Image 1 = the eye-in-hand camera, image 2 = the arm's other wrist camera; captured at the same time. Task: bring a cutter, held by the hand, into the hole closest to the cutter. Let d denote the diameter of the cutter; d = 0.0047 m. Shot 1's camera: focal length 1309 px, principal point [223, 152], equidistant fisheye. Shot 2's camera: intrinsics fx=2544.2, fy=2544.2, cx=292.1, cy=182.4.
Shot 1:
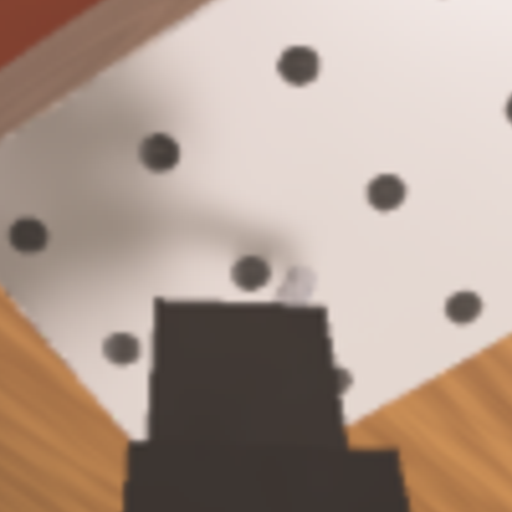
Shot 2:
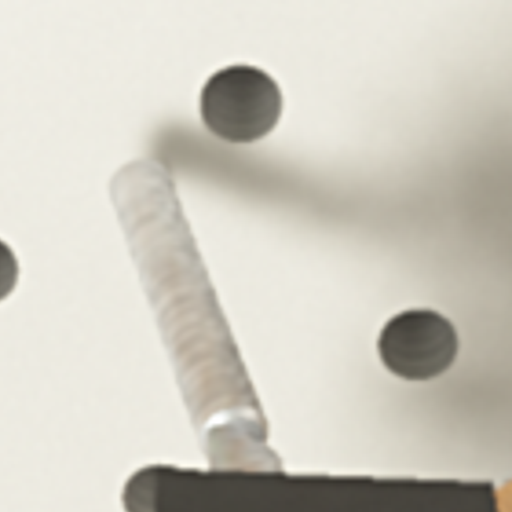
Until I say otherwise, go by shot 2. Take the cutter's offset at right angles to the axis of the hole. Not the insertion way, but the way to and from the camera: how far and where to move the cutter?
3.7 mm closer to the camera
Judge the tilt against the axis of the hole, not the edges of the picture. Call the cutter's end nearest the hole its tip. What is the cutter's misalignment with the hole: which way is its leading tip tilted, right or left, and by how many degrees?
Left, 14.7 degrees
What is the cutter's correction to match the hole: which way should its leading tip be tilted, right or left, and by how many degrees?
Right, 14.7 degrees
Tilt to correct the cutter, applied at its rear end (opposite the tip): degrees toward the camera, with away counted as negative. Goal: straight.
9.6°
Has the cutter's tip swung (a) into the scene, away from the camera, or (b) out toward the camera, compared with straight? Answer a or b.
b
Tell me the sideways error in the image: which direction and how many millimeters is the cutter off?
Left, 7.3 mm
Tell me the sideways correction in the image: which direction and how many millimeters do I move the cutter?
Right, 7.3 mm
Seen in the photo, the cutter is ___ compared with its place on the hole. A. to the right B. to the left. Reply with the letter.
B
